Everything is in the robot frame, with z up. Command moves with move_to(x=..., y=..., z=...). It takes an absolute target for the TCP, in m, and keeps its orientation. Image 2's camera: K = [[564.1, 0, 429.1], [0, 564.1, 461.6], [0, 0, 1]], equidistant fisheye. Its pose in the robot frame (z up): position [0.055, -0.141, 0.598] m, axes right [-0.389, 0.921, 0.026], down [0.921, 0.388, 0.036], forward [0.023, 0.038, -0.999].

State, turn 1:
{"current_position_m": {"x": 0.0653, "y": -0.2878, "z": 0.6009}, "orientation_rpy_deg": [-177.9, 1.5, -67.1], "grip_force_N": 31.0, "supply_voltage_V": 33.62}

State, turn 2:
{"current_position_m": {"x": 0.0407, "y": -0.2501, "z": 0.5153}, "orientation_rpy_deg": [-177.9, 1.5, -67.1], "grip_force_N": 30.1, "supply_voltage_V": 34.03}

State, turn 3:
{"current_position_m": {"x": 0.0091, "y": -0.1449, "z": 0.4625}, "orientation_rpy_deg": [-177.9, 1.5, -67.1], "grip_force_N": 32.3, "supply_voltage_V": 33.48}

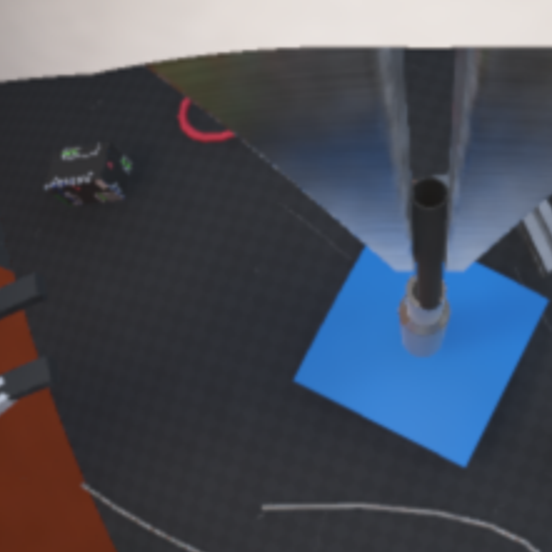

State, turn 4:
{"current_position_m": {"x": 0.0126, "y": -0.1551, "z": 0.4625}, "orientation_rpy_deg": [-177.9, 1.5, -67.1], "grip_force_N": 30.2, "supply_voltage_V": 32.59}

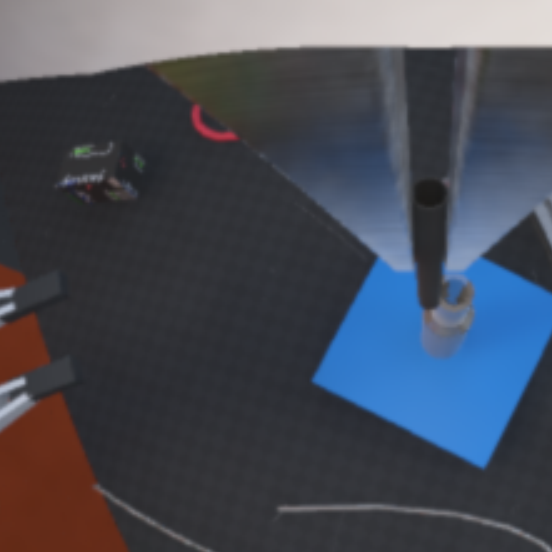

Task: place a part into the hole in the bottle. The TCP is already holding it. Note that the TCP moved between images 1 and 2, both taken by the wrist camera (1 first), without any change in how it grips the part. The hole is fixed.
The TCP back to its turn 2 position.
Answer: move_to(x=0.0407, y=-0.2501, z=0.5153)
